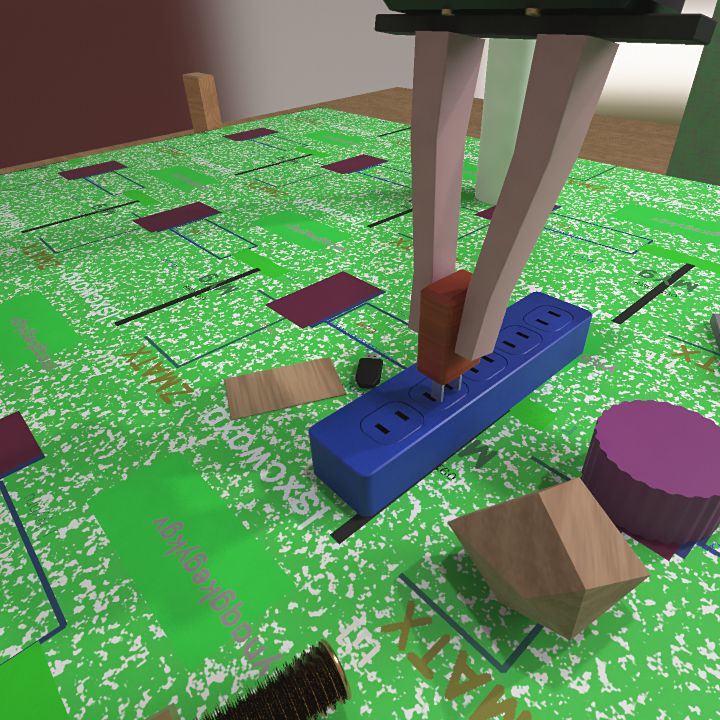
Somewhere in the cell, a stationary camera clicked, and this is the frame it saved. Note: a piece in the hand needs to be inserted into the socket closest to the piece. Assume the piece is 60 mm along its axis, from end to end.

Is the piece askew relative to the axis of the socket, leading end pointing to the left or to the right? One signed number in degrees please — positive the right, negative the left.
-1
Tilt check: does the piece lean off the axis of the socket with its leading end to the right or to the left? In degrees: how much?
1 degree left
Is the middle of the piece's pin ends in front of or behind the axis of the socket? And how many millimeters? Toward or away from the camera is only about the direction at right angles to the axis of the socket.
2.9 mm in front
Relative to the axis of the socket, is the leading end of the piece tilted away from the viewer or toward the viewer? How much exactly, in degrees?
1 degree away
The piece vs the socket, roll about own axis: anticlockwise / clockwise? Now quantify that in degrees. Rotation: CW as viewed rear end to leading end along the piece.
1 degree clockwise
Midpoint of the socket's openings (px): (438, 391)
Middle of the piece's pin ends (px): (445, 393)
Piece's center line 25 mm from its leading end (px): (449, 351)
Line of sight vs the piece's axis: 50 degrees
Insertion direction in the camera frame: [0.04, 0.81, 0.59]
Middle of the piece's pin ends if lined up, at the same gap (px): (438, 389)
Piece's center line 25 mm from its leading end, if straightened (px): (448, 351)
